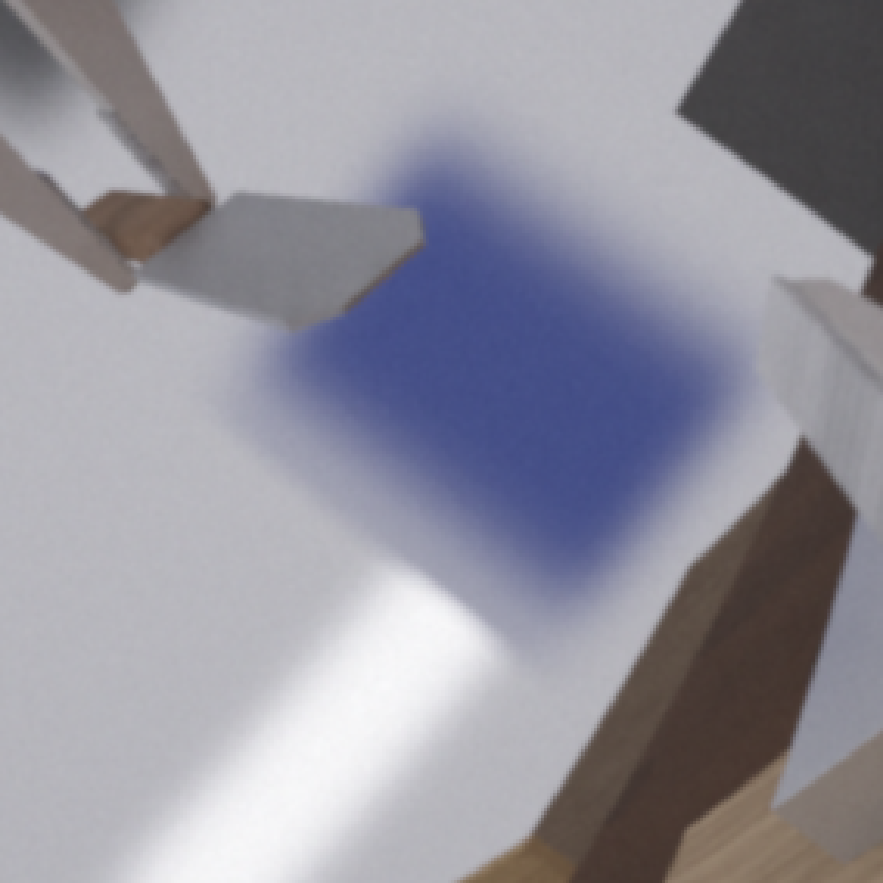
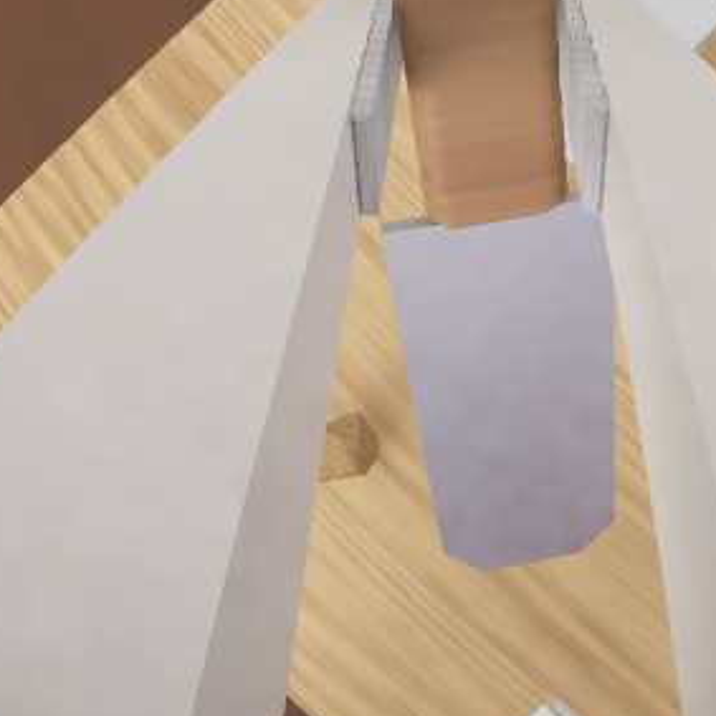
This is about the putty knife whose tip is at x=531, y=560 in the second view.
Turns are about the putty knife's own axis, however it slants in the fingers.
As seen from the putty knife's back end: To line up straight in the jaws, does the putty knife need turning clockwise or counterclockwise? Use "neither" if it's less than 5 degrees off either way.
clockwise

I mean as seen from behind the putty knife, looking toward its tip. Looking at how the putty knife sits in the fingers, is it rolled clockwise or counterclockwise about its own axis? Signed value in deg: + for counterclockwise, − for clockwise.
+9

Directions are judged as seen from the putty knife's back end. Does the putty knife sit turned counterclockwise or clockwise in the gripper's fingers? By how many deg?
counterclockwise, 9 degrees
